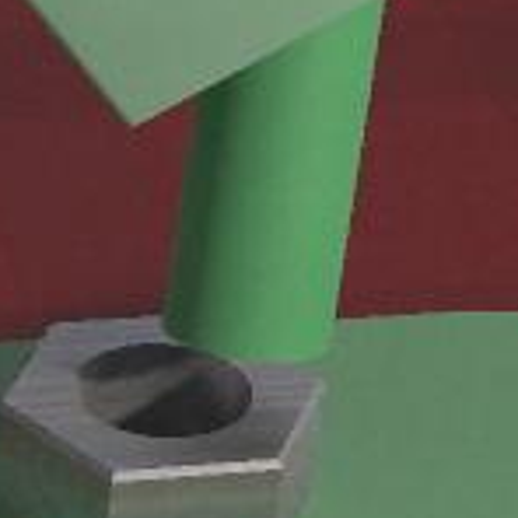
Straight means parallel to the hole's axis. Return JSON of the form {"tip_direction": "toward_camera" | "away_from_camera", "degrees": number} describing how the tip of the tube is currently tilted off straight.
{"tip_direction": "toward_camera", "degrees": 13.3}
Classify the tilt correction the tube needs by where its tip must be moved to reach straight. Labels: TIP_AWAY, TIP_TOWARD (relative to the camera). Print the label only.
TIP_AWAY
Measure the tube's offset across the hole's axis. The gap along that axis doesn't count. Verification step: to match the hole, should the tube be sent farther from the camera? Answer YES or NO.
YES
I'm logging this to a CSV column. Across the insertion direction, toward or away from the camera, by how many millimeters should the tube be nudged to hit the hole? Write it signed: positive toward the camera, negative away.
-0.7
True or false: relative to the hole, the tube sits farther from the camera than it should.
False
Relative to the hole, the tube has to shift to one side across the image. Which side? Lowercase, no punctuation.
left
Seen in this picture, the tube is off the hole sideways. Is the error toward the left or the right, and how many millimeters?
Toward the right, 4.3 mm
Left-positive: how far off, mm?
-4.3 mm
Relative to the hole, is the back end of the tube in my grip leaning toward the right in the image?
Yes
